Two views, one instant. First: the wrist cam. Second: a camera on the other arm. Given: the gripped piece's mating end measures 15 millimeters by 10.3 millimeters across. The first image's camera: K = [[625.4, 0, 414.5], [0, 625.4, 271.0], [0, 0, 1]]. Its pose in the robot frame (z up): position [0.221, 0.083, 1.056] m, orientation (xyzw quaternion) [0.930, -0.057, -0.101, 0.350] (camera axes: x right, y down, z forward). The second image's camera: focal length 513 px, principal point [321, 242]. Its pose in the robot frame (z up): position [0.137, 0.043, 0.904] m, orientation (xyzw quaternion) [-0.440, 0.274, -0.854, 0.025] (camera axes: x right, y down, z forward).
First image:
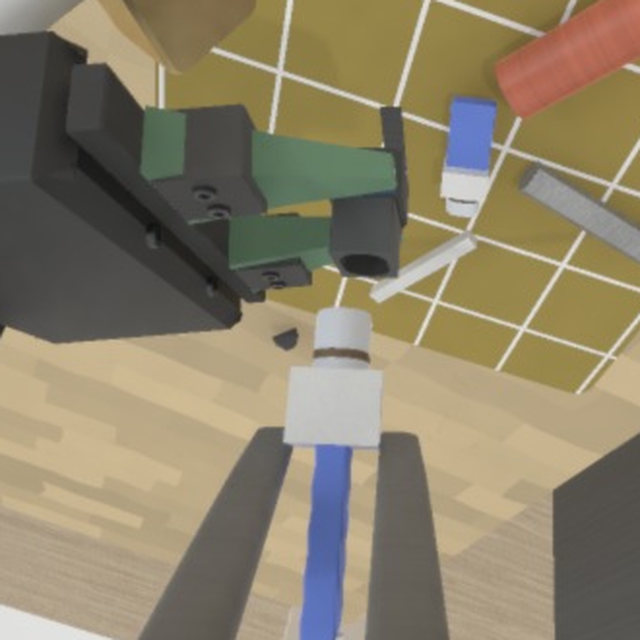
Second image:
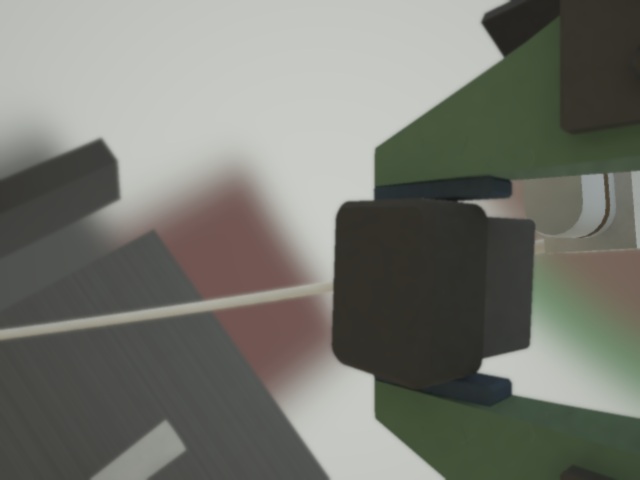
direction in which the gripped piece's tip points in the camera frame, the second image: [-0.78, 0.00, -0.62]
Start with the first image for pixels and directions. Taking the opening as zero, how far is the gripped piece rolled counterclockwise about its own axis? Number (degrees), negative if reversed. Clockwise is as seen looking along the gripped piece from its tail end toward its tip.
-6.5
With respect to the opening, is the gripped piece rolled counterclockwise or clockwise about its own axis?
clockwise
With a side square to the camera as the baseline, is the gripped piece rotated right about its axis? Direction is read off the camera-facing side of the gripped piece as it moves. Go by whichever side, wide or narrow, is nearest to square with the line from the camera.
no
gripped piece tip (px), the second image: [551, 191]
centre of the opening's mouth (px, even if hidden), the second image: [490, 280]
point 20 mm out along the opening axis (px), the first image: [359, 355]
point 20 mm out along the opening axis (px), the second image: [557, 275]
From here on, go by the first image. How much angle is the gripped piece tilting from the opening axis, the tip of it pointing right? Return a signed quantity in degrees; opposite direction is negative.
-0.1
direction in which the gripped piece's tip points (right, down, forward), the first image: [0.04, -0.95, 0.31]
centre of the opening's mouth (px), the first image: [365, 265]
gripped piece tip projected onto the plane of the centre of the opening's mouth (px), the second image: [498, 184]
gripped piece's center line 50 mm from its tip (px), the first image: [323, 606]
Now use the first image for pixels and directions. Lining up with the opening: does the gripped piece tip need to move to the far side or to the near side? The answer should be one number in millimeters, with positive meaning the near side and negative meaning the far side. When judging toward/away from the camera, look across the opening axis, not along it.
-14
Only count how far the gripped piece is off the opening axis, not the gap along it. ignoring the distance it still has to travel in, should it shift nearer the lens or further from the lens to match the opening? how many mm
further from the lens, 14 mm
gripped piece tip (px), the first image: [345, 316]
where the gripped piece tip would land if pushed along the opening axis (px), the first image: [350, 242]
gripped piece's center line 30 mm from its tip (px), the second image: [626, 201]
